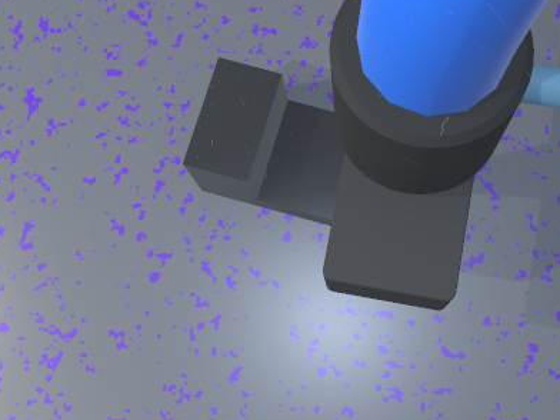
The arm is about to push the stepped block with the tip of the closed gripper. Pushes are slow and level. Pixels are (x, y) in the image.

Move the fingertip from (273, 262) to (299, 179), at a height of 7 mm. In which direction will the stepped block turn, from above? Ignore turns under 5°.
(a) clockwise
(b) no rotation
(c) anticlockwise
c

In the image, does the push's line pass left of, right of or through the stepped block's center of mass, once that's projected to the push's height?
Right of it

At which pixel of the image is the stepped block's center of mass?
(263, 144)

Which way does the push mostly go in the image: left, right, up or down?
up
